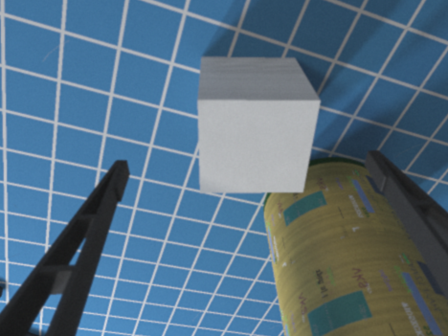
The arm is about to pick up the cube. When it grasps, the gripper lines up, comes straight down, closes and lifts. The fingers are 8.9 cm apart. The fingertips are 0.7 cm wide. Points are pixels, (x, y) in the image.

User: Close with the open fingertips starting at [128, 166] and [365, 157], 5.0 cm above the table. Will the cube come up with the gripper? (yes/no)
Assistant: no
